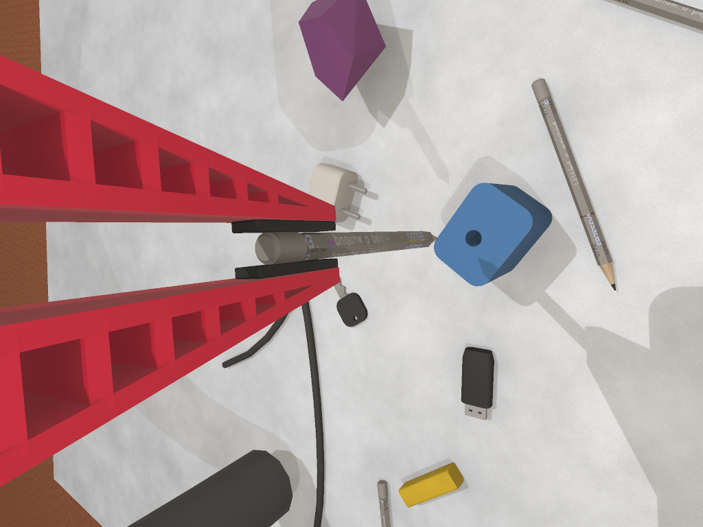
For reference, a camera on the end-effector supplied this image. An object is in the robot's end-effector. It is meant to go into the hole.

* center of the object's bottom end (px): (436, 238)
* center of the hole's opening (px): (473, 238)
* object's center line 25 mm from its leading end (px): (418, 239)
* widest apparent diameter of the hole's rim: 17 px
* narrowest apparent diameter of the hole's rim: 16 px
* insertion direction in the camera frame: [0.55, -0.12, 0.82]
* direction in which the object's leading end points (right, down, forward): [0.48, -0.07, 0.87]
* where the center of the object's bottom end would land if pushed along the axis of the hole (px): (462, 233)
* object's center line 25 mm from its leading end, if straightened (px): (413, 242)
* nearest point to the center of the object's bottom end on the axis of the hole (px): (448, 243)

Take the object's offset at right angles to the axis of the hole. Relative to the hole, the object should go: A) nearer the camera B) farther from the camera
A

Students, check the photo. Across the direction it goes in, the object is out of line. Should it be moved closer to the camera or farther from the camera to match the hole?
Closer

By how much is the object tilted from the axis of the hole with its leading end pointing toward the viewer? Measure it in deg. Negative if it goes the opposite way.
-6

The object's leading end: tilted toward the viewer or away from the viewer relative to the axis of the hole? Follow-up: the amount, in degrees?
6° away

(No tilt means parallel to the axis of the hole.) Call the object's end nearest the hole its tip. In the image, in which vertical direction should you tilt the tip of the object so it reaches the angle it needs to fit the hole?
Up
